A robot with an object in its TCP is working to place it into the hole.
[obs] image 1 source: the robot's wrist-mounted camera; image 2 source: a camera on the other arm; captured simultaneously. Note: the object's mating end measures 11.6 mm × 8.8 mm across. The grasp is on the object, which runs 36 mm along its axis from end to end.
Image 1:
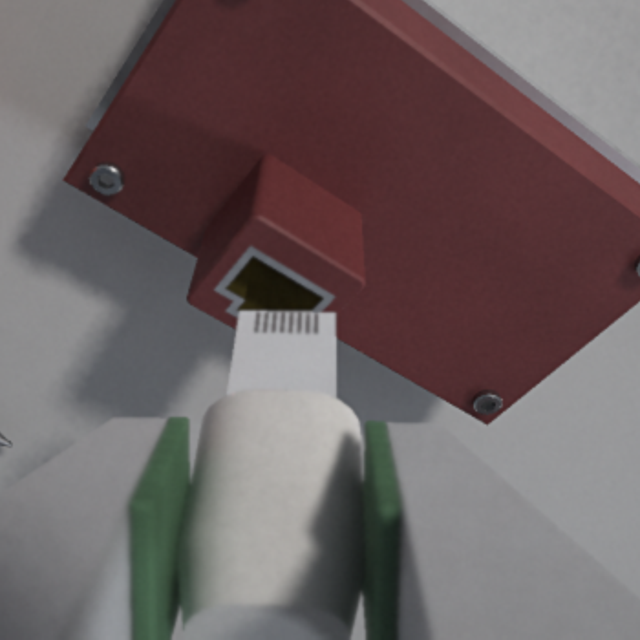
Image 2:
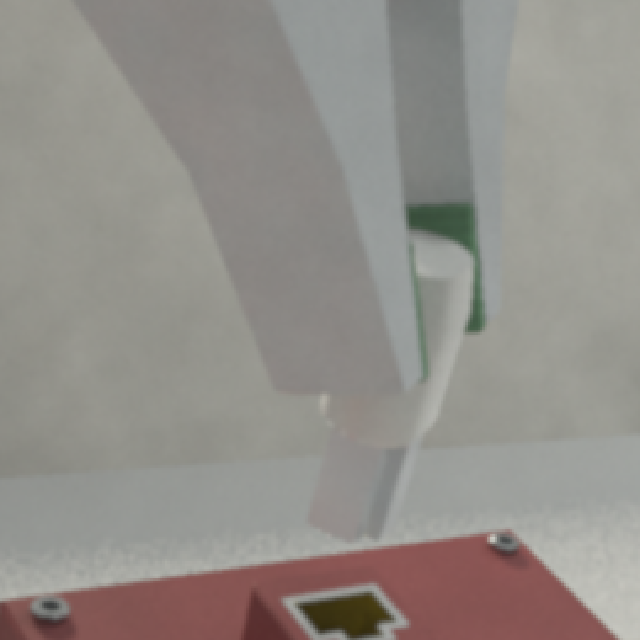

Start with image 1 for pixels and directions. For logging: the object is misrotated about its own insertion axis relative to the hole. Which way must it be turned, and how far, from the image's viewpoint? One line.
clockwise 35 degrees
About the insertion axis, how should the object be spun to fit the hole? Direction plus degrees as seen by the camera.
CW 35°
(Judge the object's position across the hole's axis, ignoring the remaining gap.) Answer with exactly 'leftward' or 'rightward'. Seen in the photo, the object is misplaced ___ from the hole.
rightward
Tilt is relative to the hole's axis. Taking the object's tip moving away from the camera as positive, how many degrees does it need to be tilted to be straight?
2°
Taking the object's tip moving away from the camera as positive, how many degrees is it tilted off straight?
-2°
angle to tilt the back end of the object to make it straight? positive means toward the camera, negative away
+2°
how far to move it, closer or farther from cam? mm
farther, 4 mm
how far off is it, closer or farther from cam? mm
closer, 4 mm
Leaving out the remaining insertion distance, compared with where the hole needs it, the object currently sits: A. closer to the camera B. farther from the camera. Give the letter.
A
